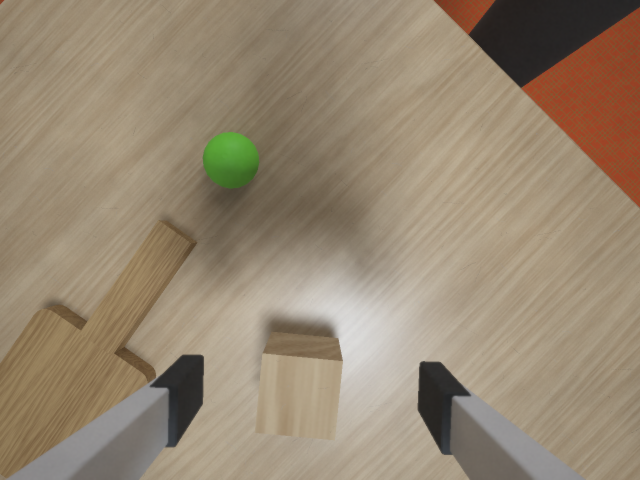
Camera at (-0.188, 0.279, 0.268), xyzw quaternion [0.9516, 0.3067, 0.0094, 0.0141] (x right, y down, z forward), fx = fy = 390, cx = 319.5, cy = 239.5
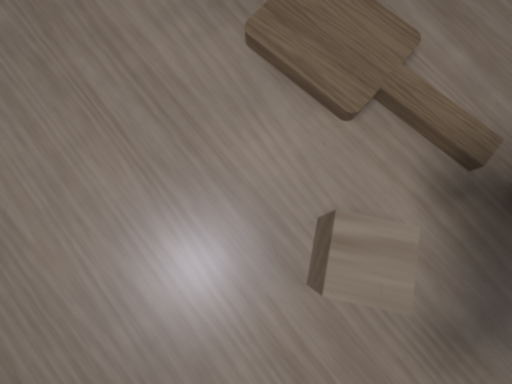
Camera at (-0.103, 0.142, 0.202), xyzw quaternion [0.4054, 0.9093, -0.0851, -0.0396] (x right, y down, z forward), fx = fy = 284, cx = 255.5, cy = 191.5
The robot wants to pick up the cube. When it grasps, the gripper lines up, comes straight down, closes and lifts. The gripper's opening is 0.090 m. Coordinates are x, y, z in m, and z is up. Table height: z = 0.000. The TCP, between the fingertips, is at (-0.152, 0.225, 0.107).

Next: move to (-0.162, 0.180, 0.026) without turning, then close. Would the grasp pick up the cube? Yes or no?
No

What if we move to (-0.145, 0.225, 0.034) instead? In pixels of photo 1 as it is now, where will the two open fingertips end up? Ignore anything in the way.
(246, 339) and (395, 343)

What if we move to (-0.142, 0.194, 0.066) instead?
(207, 407) and (378, 412)

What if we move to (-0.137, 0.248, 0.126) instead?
(257, 372) and (499, 379)

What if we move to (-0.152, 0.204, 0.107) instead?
(175, 419) and (389, 425)

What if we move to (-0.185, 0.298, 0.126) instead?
(229, 186) and (476, 194)

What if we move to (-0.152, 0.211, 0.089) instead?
(197, 388) and (390, 394)

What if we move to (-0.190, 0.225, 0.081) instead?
(153, 313) and (340, 318)
